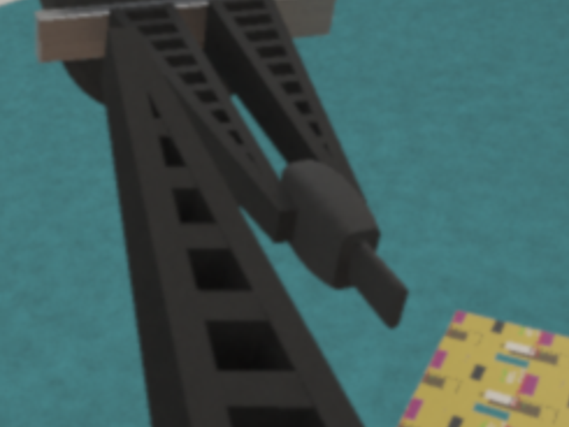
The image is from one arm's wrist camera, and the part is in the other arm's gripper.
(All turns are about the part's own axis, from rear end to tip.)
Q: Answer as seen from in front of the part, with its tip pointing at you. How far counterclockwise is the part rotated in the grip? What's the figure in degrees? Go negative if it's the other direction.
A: 0

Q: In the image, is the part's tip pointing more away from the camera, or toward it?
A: toward
